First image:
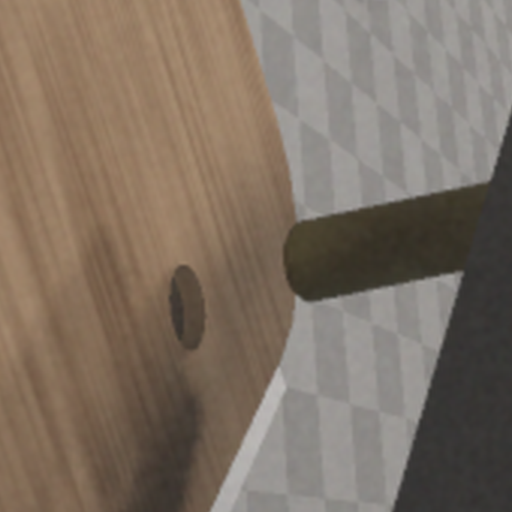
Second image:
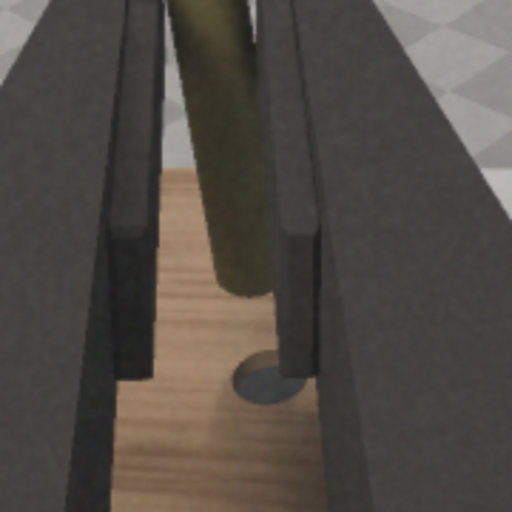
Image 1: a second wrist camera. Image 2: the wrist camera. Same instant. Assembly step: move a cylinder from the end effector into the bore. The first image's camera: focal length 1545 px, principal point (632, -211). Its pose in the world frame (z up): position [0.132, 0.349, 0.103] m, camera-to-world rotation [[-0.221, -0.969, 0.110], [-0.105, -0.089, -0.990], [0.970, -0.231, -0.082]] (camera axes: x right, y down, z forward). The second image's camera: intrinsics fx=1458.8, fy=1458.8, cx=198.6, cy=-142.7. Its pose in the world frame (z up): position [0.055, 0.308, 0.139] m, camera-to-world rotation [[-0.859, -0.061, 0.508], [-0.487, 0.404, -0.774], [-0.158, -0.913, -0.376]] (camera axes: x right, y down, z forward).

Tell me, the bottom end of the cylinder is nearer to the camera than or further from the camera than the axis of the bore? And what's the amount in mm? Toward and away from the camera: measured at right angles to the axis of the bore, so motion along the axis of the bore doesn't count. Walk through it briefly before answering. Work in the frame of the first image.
The first image: tip at (294, 263), bore at (187, 307)
The second image: tip at (254, 279), bore at (270, 376)
Let g be the gap along the axis, d the offset away from the first image's camera, and s the offset downward in the first image
s ≈ -1.6 mm
In the first image it looks 8.8 mm out along the axis: 0.92 g + 0.4 d = 8.8
In the second image it looks 0.1 mm across the axis (right is positive): 0.68 d + 0.74 s = 0.1
Solving: g = 8.7 mm, d = 1.9 mm
Final answer: further, 1.9 mm
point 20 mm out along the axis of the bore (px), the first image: (420, 257)
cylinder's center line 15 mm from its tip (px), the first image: (467, 228)
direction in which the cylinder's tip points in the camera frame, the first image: [-0.97, 0.22, 0.08]
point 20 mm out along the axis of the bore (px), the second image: (236, 190)
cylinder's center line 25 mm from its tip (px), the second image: (212, 33)
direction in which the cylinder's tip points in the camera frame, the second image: [0.15, 0.91, 0.38]
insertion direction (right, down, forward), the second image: [0.16, 0.91, 0.38]
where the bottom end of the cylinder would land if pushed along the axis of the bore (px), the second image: (268, 356)
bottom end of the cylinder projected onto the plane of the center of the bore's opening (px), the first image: (194, 285)
